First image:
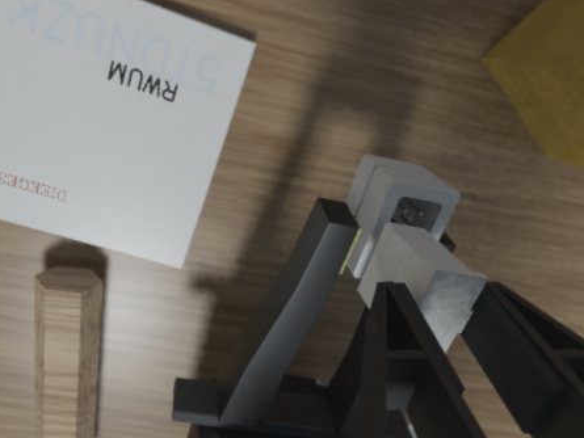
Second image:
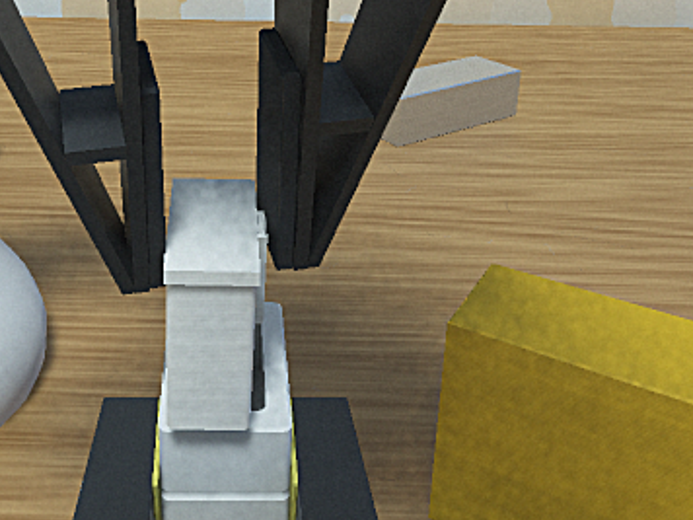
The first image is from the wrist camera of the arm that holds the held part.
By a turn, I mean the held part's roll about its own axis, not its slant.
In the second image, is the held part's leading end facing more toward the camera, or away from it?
Away

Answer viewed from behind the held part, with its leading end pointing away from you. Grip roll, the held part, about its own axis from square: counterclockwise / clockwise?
Clockwise
